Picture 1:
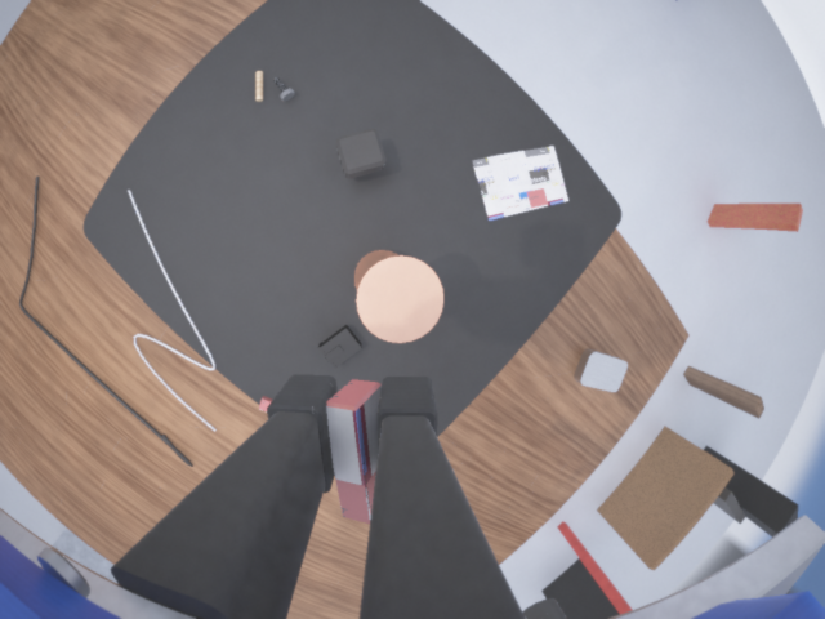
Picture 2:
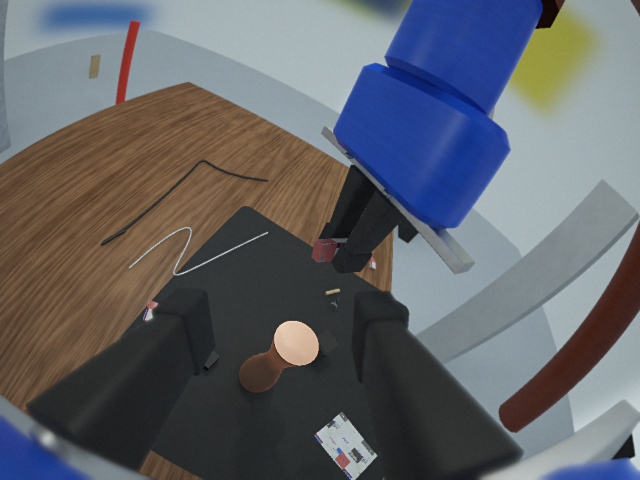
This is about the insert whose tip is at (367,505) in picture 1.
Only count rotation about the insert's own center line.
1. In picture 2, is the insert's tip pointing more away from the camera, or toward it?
Toward

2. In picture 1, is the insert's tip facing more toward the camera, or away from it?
Away

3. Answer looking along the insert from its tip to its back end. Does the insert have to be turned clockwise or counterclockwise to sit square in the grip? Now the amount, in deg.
Clockwise, 18 degrees

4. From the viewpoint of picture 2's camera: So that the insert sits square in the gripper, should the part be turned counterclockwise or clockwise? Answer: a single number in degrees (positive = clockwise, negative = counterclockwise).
18

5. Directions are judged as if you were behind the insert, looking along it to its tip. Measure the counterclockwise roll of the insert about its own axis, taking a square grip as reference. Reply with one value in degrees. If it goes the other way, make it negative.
-18

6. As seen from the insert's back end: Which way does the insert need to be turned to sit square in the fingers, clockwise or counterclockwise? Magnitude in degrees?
Counterclockwise, 18 degrees
